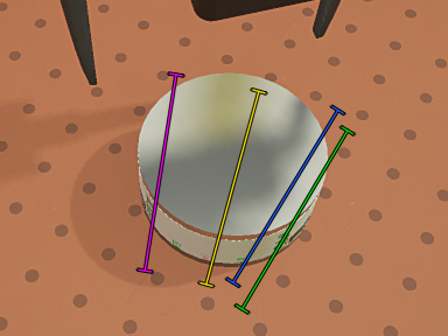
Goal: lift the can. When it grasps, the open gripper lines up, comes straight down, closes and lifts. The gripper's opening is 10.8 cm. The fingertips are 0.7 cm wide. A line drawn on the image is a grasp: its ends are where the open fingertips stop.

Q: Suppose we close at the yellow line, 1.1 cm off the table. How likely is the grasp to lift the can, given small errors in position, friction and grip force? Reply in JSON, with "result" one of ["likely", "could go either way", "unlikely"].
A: {"result": "likely"}
